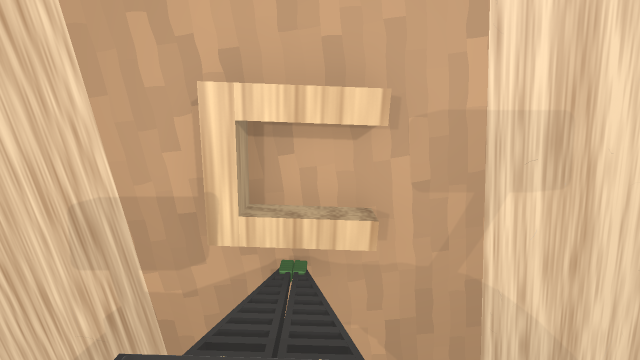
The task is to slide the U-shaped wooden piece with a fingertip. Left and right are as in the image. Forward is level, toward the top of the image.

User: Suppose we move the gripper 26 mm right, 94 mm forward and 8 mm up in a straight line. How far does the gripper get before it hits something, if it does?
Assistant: About 18 mm
